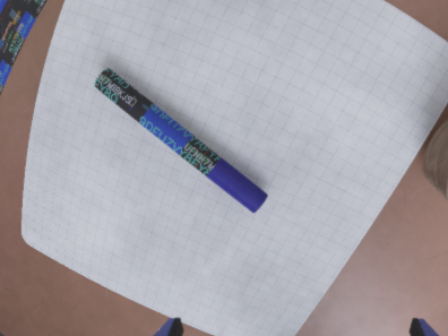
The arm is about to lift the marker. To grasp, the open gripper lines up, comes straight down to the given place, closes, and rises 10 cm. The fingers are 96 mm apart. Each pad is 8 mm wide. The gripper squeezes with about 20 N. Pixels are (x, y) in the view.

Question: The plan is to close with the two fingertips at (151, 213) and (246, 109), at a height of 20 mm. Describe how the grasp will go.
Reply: The fingers miss it, and close on air.
